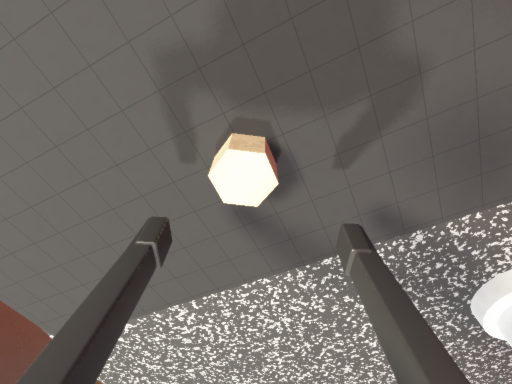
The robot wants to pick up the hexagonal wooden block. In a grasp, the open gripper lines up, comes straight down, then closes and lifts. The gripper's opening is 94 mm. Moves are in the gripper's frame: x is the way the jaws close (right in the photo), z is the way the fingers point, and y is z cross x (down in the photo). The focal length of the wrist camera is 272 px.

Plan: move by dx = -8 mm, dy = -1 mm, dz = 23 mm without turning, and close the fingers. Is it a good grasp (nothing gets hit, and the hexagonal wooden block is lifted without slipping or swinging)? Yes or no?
No

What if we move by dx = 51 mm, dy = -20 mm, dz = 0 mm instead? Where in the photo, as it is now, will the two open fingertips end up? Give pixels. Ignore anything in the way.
(263, 203) and (442, 209)

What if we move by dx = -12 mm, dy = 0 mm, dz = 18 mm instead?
(159, 210) and (310, 215)
